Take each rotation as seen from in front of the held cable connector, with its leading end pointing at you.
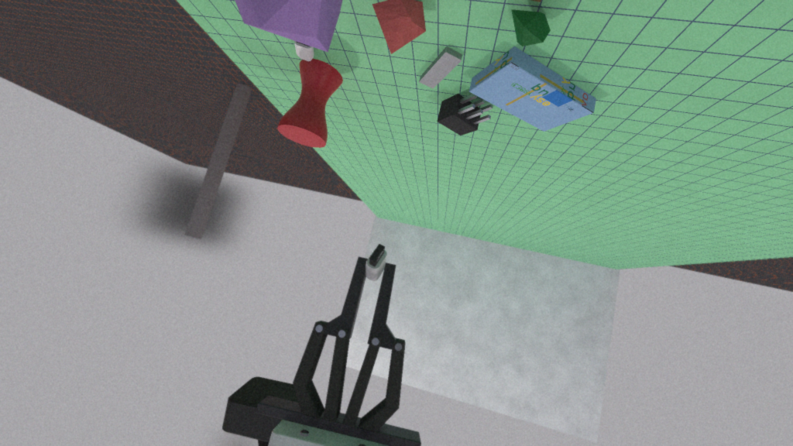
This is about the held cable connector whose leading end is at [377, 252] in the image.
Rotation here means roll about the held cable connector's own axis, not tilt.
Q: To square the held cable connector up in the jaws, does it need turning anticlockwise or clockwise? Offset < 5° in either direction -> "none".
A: anticlockwise

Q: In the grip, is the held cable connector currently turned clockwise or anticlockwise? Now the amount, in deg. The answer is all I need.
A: 16° clockwise
